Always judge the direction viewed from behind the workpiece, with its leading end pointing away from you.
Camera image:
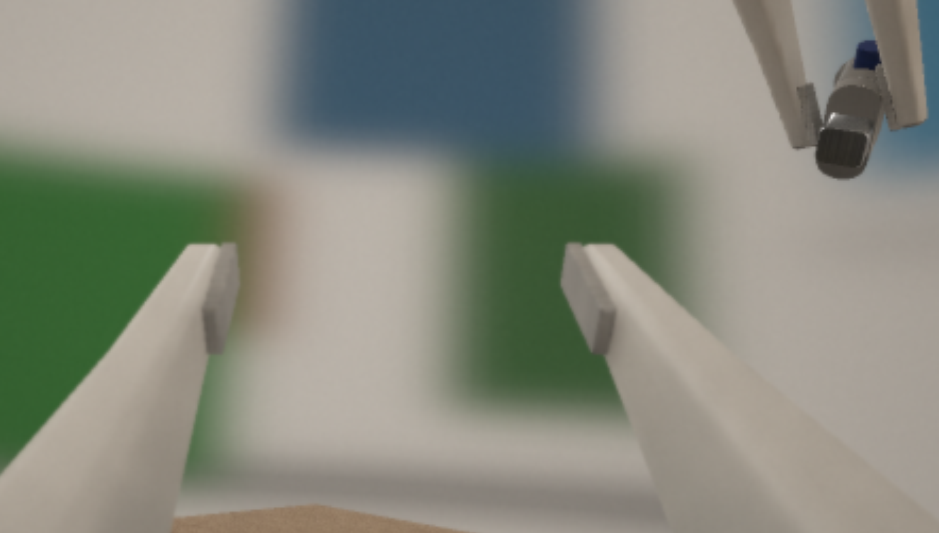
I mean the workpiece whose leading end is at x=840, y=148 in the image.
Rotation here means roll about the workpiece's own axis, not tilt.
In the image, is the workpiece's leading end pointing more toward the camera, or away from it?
toward
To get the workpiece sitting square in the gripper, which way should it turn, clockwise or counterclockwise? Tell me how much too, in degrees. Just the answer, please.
clockwise, 26 degrees
